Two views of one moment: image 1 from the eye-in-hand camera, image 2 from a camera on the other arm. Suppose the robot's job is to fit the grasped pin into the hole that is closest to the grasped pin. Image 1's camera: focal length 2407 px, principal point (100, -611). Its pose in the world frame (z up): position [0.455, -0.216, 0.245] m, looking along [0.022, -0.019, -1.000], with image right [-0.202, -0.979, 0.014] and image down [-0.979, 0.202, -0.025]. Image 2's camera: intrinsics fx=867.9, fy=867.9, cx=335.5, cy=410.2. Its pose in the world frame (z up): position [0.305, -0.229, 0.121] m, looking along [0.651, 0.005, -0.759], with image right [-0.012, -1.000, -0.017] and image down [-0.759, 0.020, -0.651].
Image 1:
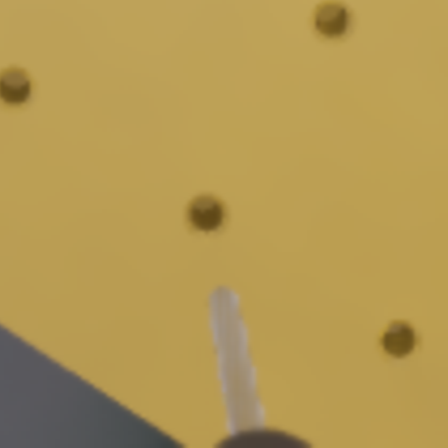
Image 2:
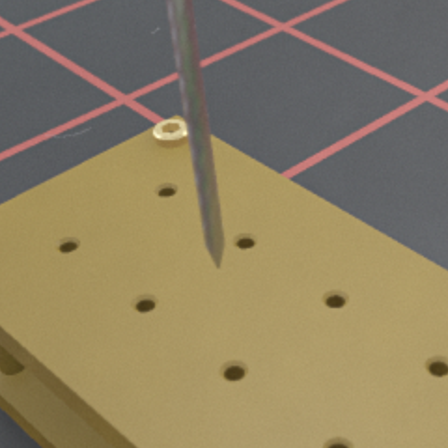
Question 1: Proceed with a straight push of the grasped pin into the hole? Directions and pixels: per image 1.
Yes. It's lined up and straight, so push it straight in.
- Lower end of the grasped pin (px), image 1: (220, 287)
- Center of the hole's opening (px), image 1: (206, 216)
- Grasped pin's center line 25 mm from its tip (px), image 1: (244, 410)
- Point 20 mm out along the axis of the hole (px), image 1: (221, 297)
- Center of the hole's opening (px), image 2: (233, 370)
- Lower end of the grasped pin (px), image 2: (218, 267)
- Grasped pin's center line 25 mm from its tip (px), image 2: (189, 73)
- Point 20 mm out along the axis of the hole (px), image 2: (216, 257)
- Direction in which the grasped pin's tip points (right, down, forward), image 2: [0.01, 0.66, 0.75]
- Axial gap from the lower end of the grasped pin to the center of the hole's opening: 18.2 mm
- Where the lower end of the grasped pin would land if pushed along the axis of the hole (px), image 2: (234, 369)
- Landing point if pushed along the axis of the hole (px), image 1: (206, 214)
